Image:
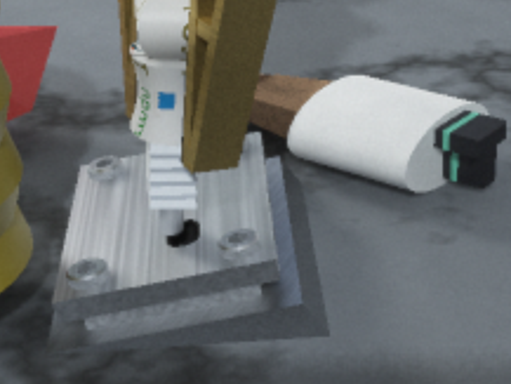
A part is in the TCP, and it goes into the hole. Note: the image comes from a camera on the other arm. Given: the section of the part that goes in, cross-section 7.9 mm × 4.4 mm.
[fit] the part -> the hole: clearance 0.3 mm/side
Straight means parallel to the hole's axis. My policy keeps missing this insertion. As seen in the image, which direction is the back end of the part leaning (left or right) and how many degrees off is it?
Right, 13 degrees

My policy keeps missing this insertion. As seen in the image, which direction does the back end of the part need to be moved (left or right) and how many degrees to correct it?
Left, 13 degrees

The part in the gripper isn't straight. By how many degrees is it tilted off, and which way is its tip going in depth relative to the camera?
4°, tip away from the camera

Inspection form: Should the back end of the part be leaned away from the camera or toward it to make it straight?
The back end should be leaned 4° away from the camera.

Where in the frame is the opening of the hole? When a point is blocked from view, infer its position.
(182, 232)

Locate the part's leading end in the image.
(169, 224)

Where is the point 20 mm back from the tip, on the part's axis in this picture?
(170, 114)

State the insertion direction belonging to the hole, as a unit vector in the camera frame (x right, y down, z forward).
[0.16, 0.88, 0.45]

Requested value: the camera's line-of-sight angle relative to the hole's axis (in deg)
63

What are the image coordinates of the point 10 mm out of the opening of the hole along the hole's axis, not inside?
(169, 180)

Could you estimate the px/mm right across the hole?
6.0

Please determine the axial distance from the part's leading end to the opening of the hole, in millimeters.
2.1

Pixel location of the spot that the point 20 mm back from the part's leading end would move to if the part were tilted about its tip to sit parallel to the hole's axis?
(141, 115)

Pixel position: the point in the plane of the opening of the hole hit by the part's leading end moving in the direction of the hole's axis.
(172, 234)
